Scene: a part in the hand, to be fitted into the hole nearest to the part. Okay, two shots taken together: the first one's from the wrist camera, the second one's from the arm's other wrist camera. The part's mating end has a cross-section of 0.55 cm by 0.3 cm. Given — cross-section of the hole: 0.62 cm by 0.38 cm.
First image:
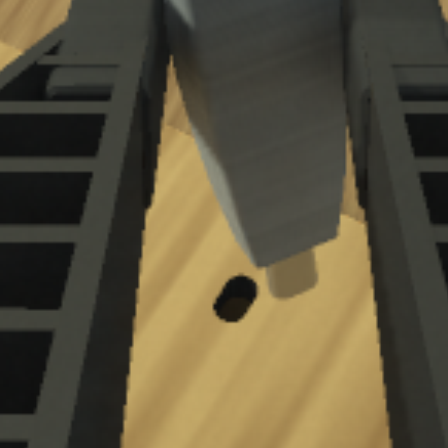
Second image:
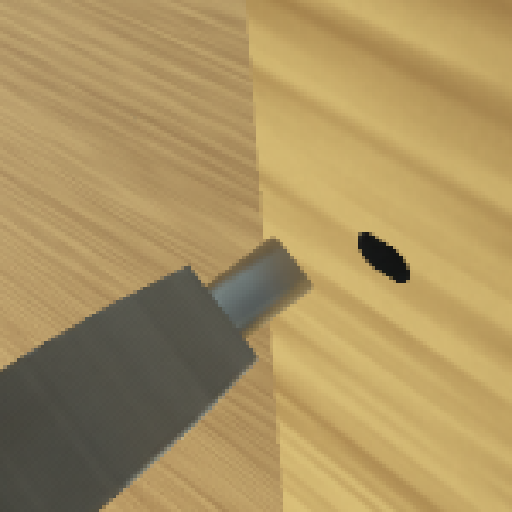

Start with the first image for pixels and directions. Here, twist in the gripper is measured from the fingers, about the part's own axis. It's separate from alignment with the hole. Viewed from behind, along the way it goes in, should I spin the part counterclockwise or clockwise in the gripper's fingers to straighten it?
clockwise

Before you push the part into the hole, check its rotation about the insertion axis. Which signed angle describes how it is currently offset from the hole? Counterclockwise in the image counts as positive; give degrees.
-36°

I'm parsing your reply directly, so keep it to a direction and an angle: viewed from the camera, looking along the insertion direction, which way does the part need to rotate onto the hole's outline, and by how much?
counterclockwise 36°

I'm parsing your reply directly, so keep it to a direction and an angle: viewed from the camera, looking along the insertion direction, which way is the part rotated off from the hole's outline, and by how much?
clockwise 36°

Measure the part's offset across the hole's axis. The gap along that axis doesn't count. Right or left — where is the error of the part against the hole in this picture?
Right

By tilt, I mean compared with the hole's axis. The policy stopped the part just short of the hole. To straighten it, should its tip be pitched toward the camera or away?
Its tip should be pitched away from the camera.

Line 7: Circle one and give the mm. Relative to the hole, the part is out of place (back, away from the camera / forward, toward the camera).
Forward, toward the camera, 2.8 mm

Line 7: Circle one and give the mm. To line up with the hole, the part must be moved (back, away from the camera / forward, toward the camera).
Back, away from the camera, 2.8 mm

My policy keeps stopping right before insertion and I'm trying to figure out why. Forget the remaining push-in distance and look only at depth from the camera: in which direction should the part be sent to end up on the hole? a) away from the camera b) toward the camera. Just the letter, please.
a

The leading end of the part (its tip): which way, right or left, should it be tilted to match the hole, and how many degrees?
Left, 13°

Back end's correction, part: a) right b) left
a

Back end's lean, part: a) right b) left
b
